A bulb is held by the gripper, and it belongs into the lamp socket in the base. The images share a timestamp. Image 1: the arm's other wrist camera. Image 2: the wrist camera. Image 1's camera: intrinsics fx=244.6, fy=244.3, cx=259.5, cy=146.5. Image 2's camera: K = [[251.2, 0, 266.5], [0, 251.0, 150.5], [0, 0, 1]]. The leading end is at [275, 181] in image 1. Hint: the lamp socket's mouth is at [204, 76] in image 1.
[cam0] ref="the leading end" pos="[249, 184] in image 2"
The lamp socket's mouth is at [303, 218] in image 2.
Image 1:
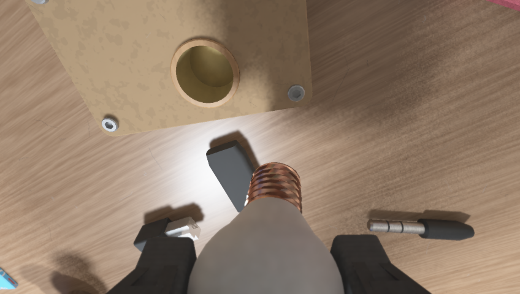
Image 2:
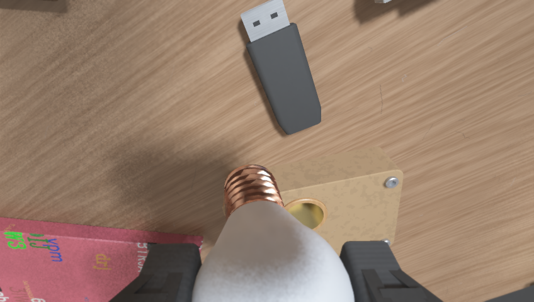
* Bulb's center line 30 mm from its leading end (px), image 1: [267, 262]
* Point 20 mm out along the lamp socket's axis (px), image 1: [188, 98]
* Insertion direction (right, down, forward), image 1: [0.01, -0.53, 0.85]
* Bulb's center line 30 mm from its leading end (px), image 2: [266, 268]
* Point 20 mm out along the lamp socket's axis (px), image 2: [314, 258]
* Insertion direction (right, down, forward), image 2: [-0.08, -0.53, 0.84]
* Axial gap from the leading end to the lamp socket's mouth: 13.1 mm
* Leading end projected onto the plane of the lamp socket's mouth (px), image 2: [248, 161]
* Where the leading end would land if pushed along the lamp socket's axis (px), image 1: [274, 159]

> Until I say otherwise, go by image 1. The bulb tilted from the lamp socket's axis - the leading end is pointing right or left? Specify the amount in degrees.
Right, 6 degrees

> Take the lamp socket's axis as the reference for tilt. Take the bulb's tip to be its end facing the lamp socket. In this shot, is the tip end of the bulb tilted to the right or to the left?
It's tilted to the right.

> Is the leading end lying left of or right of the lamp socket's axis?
Right

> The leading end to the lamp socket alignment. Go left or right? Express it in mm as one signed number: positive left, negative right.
28.5

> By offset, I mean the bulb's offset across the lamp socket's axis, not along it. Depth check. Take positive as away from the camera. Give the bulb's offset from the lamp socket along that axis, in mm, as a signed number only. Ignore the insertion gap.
+26.9

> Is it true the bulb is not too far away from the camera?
No

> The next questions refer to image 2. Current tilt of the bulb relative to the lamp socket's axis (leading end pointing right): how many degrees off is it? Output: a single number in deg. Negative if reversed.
-6

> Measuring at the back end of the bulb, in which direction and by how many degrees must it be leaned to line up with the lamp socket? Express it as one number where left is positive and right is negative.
+6°
